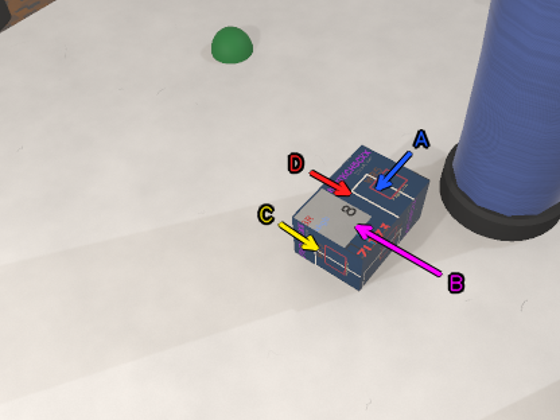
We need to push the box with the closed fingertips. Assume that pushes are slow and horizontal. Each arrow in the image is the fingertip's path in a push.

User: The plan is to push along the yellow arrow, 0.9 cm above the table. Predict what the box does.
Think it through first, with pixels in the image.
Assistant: The push goes from (281, 224) to (315, 248).
In the image, it goes mostly right.
The center of mass is at (360, 217). Projected to the push's height, it's at (359, 226).
The push's line passes below the center of mass.
Pushing right, below the center of mass, turns it counterclockwise.
Answer: It slides, and turns counterclockwise by about 25° (seen from above).
